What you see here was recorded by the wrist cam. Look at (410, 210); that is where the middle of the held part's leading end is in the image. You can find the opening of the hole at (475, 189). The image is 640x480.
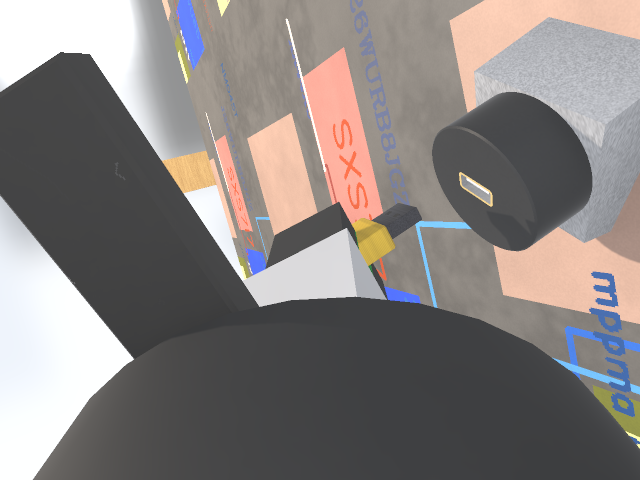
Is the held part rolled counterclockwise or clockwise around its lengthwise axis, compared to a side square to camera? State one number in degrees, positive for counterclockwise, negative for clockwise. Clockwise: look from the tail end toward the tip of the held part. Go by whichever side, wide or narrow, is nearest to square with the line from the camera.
-21
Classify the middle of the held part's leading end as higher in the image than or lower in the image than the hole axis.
higher
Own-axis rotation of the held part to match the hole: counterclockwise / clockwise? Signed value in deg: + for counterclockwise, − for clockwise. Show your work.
Across its tip, its midline runs from (407, 204) to (413, 216)
Matched to the hole, that would run from (409, 205) to (411, 215)
So it's rolled about 27° counterclockwise
=> -27
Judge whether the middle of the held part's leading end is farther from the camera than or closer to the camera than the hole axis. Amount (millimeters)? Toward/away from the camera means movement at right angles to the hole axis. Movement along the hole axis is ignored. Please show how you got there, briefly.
Tip at (410, 210), hole at (475, 189)
Gap along the axis ≈ 19.7 mm
Pushed straight in, it lands at (460, 177)
Its miss has a component of 5.7 px farther from the camera
Scale that way ≈ 1.54 px/mm
Offset = 5.7 / 1.54 = 3.7 mm
=> 3.7 mm farther
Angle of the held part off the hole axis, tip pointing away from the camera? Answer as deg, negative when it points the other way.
0
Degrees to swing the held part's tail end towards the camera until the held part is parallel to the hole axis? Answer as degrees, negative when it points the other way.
0
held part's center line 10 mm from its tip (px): (384, 227)
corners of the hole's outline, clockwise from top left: (460, 173), (490, 192), (490, 204), (461, 185)
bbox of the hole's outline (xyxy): [460, 173, 490, 204]
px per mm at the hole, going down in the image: 3.3
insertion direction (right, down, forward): [0.83, -0.54, 0.14]
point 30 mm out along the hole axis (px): (396, 241)
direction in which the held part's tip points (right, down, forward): [0.83, -0.54, 0.14]
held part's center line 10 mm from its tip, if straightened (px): (384, 227)
